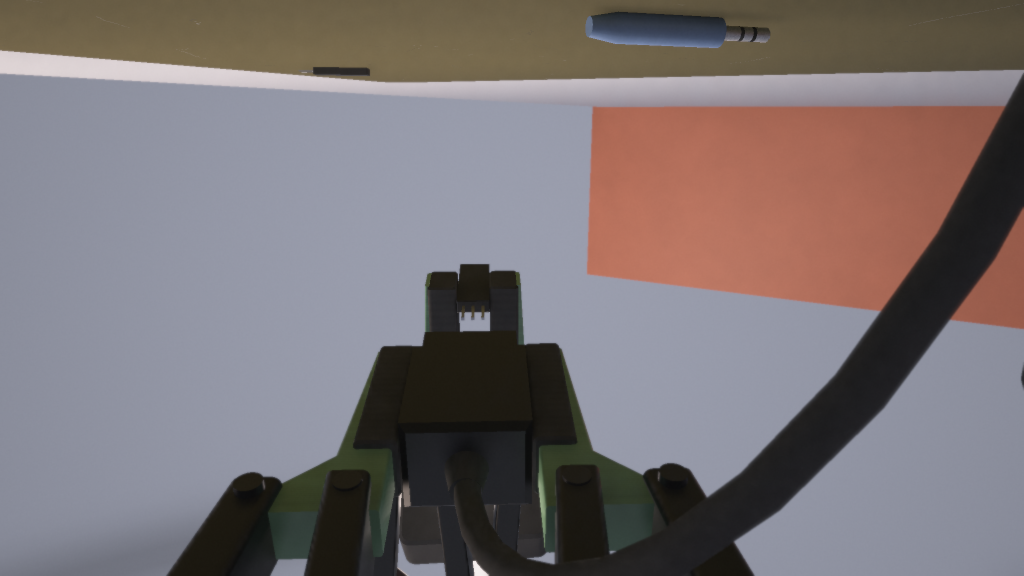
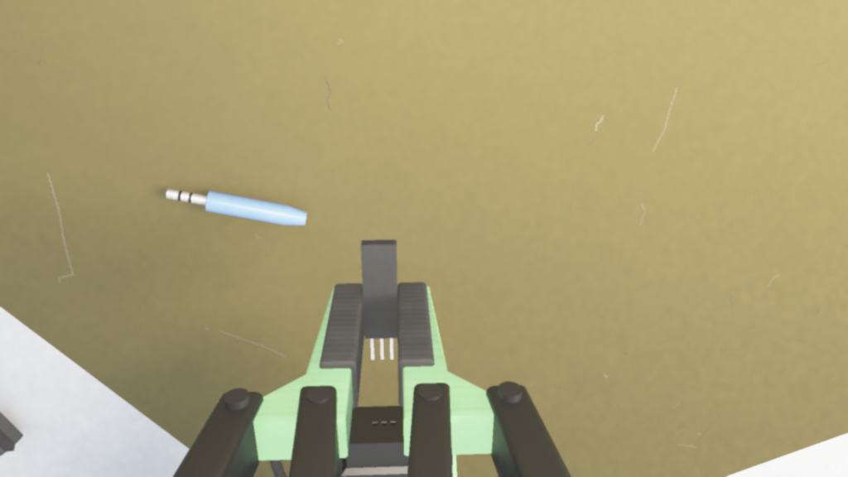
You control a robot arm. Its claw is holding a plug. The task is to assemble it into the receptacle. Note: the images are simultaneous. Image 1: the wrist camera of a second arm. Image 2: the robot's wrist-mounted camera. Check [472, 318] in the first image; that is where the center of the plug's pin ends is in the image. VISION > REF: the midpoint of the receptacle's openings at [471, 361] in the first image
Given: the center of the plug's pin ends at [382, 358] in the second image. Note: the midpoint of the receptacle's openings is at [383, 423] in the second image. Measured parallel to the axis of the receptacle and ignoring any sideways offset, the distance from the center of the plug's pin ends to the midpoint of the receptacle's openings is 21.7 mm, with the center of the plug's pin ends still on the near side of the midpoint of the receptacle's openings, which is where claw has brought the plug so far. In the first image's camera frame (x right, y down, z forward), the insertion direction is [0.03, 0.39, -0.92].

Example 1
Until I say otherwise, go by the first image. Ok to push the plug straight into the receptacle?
Yes. It's lined up and straight, so slide it straight in.
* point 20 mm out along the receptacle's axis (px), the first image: [473, 322]
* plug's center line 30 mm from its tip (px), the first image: [474, 274]
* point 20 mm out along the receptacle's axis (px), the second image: [382, 364]
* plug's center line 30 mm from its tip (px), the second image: [379, 256]
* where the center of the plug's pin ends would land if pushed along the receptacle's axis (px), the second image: [384, 423]
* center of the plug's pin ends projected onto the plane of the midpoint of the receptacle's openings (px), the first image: [470, 360]
